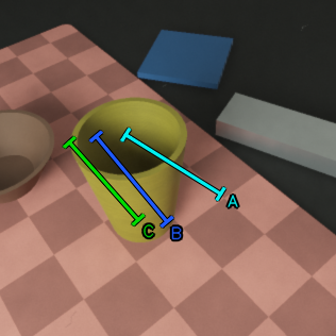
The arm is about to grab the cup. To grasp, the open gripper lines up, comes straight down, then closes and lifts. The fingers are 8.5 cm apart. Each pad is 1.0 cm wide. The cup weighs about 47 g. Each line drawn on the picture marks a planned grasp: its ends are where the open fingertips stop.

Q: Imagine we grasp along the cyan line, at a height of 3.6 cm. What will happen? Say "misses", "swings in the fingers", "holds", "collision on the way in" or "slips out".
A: slips out
